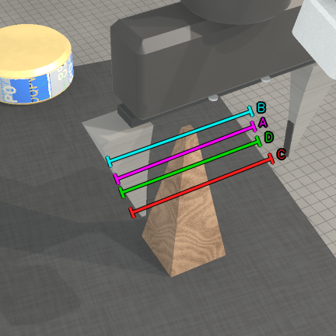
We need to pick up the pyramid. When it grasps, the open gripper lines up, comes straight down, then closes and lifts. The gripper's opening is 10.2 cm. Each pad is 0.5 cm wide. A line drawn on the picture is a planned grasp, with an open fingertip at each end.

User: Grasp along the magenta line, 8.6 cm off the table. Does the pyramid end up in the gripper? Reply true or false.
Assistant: true
